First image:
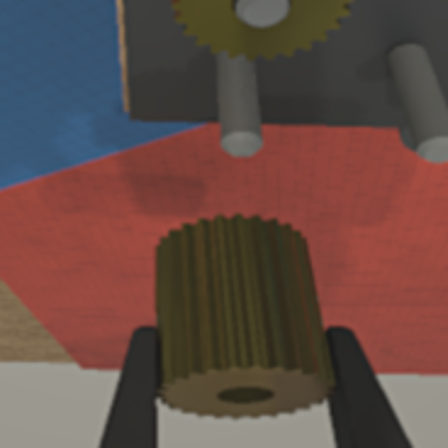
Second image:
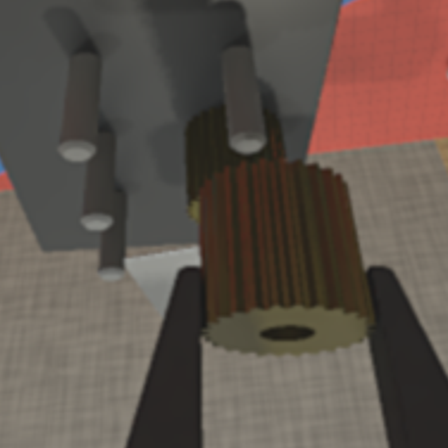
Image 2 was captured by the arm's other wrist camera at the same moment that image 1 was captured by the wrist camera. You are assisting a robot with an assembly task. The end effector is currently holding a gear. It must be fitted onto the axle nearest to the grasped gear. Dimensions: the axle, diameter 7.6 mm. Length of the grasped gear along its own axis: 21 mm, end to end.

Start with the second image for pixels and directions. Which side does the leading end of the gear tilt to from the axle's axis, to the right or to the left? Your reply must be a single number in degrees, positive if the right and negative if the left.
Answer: 2.5
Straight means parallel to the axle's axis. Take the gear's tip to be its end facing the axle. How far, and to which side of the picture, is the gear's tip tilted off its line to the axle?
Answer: 2.5° to the right
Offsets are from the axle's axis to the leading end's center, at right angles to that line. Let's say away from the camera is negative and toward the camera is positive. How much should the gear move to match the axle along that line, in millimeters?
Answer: -9.1 mm
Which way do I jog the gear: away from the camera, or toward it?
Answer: away
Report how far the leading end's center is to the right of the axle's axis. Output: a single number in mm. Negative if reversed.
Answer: 3.4
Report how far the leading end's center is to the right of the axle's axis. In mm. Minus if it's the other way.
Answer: 3.4
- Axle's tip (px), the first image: (242, 148)
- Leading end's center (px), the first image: (230, 250)
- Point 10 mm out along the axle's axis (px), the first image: (246, 202)
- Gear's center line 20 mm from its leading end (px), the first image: (244, 387)
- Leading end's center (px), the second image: (273, 193)
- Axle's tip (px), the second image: (248, 146)
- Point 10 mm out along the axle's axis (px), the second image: (254, 195)
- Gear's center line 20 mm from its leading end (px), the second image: (286, 325)
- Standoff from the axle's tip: 13.9 mm
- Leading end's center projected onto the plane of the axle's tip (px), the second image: (262, 121)
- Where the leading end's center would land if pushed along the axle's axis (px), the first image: (225, 175)
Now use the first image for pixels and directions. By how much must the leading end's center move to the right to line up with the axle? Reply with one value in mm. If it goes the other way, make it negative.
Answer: 3.4
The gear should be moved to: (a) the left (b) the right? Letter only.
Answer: b
